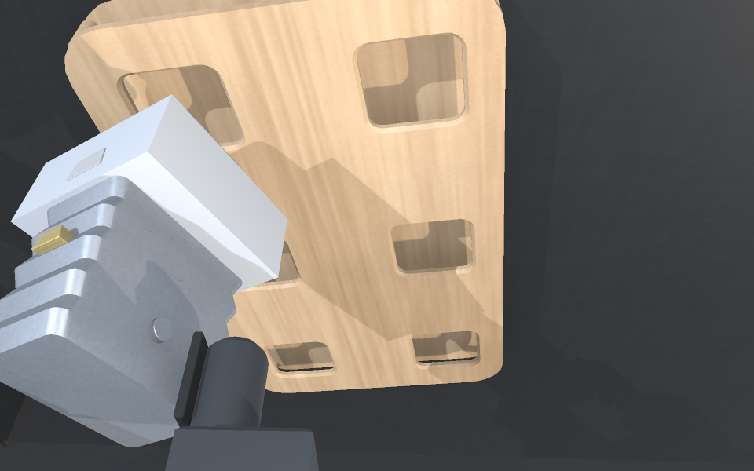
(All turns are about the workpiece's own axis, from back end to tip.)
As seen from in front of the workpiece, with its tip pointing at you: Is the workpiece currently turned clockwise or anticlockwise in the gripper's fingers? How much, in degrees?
clockwise, 30°
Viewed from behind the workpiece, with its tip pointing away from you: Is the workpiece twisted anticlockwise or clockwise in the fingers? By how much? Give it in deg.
anticlockwise, 30°
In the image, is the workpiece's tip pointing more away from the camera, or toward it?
away
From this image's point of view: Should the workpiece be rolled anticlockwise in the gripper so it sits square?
no
